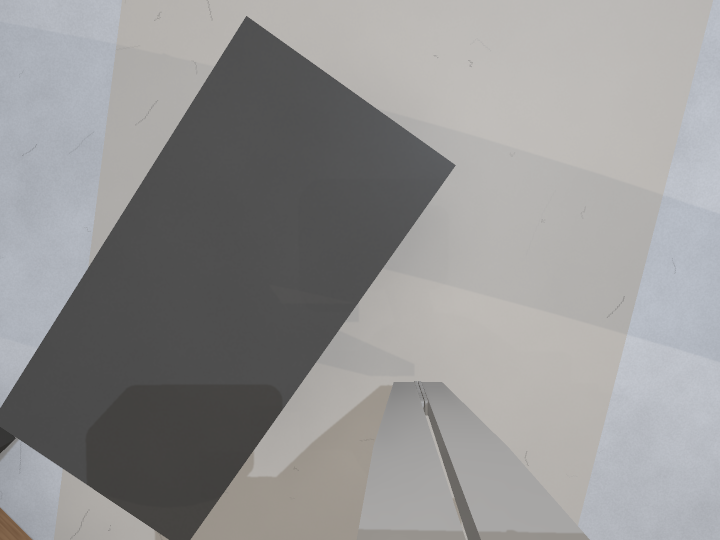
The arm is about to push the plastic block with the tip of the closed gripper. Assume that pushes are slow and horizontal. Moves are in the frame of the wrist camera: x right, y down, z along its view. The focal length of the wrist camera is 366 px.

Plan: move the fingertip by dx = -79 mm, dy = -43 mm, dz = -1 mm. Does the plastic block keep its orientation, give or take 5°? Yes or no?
No

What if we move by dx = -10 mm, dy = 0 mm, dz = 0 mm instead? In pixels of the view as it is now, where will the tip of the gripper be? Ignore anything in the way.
(391, 387)

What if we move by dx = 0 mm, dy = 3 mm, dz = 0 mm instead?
(417, 394)
